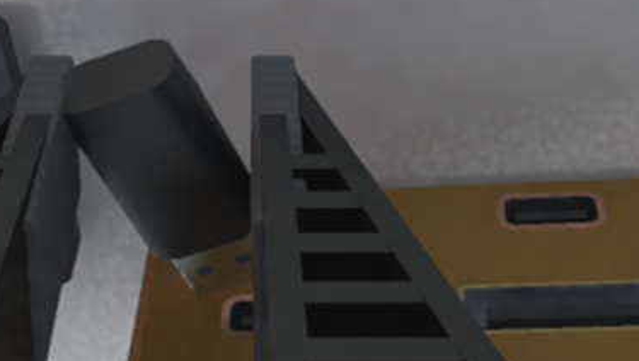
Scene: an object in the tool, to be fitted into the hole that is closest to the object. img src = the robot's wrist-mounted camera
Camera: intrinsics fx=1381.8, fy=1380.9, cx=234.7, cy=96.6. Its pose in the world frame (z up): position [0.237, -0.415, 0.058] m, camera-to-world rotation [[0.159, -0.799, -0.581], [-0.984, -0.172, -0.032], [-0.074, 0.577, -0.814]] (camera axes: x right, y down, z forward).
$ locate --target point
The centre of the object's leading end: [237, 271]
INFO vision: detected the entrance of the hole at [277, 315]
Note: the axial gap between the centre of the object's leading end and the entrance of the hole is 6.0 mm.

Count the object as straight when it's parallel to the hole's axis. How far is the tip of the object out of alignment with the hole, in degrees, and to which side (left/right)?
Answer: 16 degrees, right
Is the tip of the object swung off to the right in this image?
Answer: Yes.
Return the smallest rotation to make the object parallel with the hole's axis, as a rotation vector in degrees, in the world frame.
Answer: [-2, 9, -15]
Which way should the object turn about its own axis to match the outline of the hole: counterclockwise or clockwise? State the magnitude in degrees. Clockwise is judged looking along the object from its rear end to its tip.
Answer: clockwise, 5°
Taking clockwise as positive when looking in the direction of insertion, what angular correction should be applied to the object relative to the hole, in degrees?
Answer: 5°
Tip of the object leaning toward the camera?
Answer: No
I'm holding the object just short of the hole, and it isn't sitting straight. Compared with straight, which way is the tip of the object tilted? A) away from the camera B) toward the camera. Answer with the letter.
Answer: A
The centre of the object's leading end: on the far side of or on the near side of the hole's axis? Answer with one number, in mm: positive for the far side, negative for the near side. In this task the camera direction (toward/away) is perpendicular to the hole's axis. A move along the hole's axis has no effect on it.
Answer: 2.2
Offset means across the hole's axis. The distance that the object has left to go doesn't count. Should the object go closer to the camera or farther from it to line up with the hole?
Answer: Closer
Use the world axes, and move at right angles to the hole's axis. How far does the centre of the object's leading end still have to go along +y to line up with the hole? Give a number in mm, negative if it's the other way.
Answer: -4.3
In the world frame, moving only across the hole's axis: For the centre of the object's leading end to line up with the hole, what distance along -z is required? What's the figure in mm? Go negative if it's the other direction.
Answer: -1.6
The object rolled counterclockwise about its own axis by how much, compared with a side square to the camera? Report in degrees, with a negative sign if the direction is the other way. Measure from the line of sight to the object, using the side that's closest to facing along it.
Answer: -22
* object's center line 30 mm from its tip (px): [132, 105]
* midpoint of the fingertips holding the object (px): [164, 124]
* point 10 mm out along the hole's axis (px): [269, 254]
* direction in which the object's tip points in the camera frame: [0.38, 0.68, 0.63]
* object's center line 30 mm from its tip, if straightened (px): [206, 67]
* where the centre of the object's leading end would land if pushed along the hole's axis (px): [242, 307]
